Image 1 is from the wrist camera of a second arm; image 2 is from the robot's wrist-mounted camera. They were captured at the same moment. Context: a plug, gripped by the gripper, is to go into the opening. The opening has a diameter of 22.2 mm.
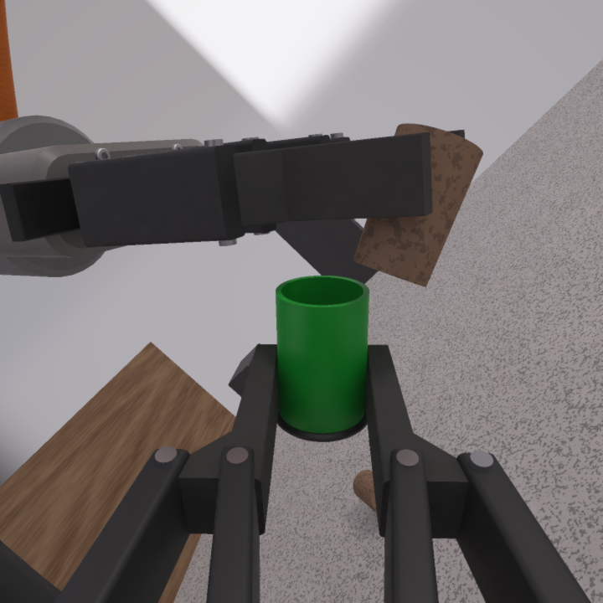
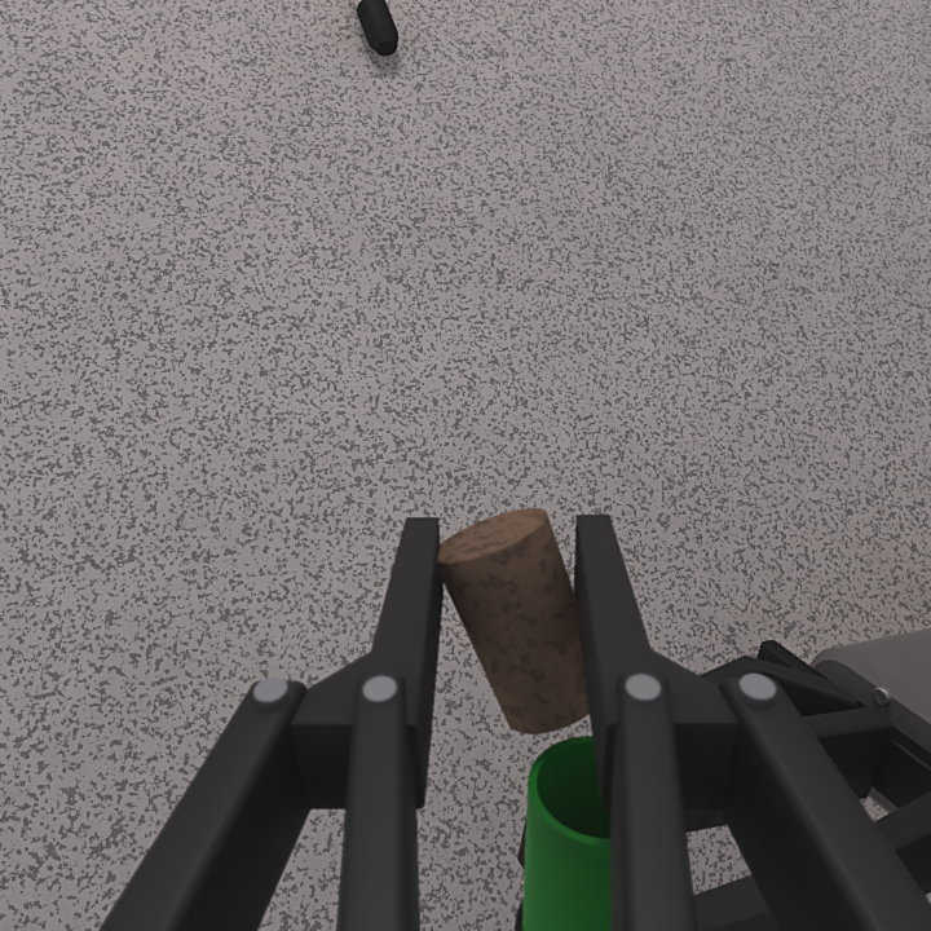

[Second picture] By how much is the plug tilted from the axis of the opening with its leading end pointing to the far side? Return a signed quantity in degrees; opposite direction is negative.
-9

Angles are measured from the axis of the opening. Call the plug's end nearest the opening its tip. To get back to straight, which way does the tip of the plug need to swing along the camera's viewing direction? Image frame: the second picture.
Away from the camera

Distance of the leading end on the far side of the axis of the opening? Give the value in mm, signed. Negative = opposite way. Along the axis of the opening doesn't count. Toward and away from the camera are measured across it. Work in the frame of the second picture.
15.0

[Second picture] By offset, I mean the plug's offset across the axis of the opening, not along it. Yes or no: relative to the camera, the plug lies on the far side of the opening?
Yes

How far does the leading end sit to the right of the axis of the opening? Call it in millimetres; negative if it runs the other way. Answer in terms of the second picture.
-9.0

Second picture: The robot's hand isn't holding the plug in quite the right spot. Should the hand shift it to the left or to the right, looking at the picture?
It should shift it to the right.

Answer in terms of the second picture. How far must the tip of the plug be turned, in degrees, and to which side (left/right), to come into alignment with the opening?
23 degrees, left

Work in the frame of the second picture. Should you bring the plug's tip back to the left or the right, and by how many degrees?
The left, 23°
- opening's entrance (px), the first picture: (322, 290)
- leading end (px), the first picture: (389, 273)
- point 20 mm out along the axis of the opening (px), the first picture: (322, 216)
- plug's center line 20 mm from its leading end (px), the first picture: (416, 200)
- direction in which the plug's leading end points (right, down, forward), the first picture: [-0.34, 0.93, 0.12]
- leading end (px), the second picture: (555, 701)
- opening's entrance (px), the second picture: (599, 786)
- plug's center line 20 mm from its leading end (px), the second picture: (519, 609)
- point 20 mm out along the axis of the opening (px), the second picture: (607, 695)
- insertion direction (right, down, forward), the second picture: [0.00, 0.91, 0.41]
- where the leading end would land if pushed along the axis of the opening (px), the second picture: (554, 722)
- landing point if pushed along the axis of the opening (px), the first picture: (388, 292)
